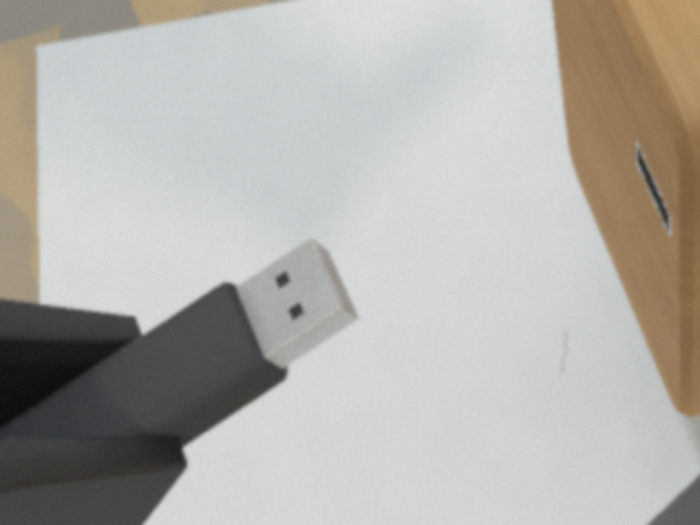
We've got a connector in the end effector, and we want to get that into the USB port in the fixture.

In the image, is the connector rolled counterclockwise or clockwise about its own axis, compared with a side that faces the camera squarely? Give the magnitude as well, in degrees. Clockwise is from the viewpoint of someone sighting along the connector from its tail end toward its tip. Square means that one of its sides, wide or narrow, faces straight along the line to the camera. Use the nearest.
counterclockwise, 36°
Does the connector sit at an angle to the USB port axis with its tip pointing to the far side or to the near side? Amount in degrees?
near side, 13°
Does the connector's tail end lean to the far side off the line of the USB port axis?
yes
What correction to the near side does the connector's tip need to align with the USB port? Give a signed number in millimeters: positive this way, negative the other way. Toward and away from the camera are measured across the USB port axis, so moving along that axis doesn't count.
0
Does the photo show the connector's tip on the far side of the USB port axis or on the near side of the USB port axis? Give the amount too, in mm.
0 mm
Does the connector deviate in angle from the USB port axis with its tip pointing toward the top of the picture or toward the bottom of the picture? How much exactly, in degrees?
up, 16°
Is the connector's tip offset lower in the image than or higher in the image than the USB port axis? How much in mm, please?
higher, 1 mm
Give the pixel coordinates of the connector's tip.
(335, 277)
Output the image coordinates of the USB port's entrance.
(653, 188)
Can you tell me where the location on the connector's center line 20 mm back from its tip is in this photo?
(206, 362)
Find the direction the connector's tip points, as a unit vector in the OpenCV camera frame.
[0.84, -0.55, -0.02]
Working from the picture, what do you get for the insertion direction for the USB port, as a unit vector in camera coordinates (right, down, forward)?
[0.93, -0.30, 0.21]
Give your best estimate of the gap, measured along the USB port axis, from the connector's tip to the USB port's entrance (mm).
43 mm
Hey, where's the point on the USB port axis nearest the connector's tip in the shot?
(338, 287)
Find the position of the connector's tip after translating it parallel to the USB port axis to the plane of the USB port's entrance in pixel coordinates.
(649, 179)
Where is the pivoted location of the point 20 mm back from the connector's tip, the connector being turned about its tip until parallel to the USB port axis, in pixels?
(178, 326)
